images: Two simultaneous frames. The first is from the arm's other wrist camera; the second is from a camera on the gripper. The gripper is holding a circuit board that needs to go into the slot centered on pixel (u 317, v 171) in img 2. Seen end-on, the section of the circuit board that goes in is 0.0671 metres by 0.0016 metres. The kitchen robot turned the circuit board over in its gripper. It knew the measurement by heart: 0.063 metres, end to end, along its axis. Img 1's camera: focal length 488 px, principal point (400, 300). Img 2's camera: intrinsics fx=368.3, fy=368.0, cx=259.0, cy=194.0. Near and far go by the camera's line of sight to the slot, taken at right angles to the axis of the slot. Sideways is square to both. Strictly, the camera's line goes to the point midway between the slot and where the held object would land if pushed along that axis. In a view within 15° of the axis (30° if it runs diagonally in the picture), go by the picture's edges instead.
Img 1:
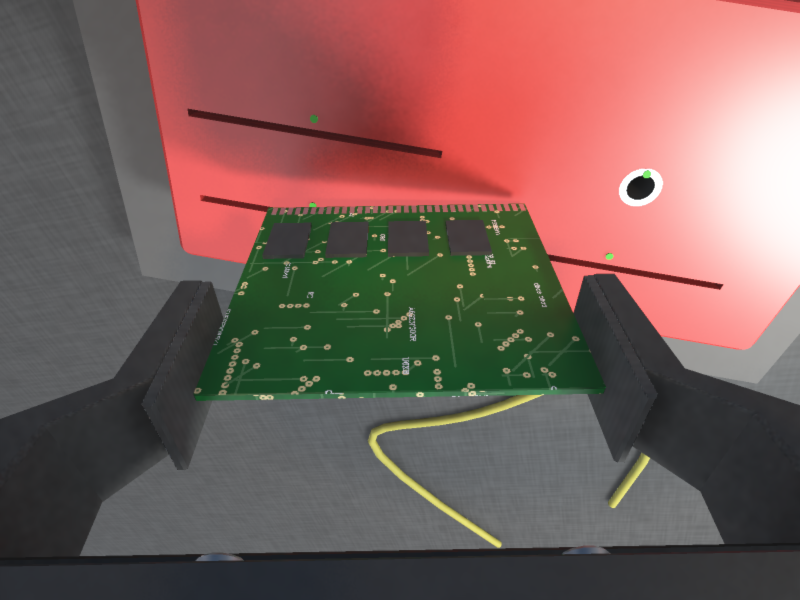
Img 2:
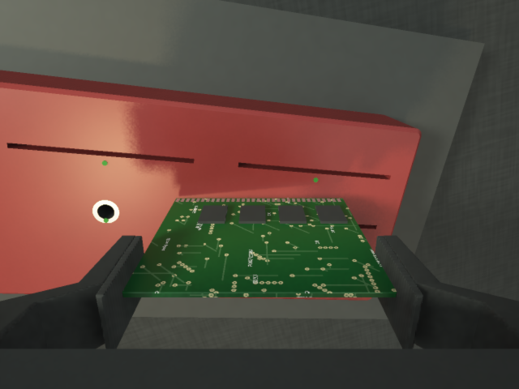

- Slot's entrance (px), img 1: (313, 217)
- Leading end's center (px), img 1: (396, 207)
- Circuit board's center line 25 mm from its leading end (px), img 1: (397, 262)
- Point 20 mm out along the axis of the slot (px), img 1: (292, 253)
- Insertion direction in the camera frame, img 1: [0.13, -0.60, 0.79]
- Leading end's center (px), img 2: (259, 199)
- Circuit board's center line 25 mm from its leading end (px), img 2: (259, 227)
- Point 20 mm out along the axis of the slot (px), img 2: (332, 188)
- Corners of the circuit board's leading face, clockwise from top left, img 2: (179, 198), (339, 198), (339, 201), (179, 201)
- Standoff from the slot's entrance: 7.9 mm
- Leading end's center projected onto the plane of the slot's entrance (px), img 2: (256, 192)
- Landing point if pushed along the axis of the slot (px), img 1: (400, 195)
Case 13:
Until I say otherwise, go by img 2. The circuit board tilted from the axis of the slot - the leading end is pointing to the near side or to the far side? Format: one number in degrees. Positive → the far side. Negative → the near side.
+5.6
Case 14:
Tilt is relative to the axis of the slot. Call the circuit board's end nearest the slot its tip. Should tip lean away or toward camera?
toward
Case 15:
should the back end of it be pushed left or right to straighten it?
right
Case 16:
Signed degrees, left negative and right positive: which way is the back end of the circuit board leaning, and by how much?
-6.0°
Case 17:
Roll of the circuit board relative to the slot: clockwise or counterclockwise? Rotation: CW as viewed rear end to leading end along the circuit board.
Counterclockwise
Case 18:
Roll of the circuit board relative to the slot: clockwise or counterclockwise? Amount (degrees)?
7.5° counterclockwise
